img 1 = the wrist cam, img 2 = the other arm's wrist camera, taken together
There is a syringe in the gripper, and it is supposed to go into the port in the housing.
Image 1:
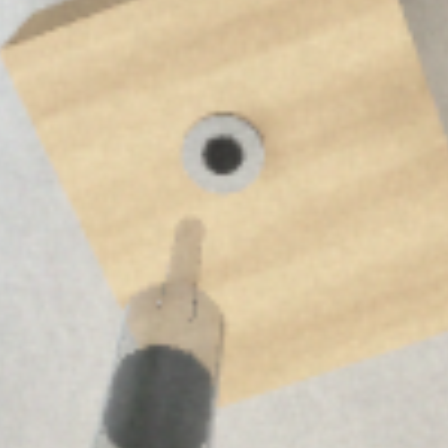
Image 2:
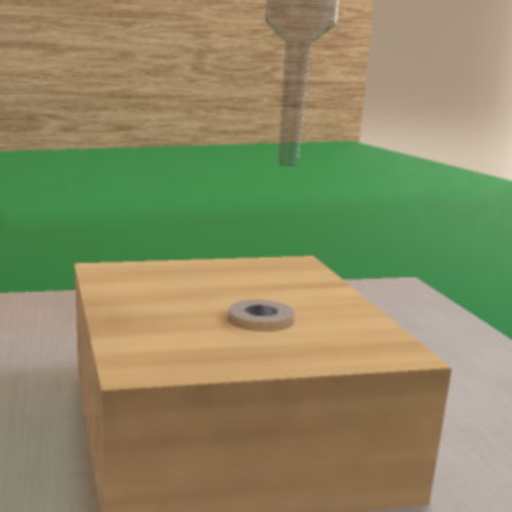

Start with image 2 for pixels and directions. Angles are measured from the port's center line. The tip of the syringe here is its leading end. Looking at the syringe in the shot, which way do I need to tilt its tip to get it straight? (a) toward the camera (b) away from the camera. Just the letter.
b
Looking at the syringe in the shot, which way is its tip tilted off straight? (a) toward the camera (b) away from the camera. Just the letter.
a
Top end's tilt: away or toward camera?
away
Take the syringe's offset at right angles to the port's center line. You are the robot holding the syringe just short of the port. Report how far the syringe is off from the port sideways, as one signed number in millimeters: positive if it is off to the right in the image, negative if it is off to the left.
+2.7 mm
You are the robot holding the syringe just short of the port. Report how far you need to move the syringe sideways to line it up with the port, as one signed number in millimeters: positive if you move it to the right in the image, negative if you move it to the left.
-2.7 mm
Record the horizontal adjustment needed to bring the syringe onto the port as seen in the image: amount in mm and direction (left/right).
2.7 mm left
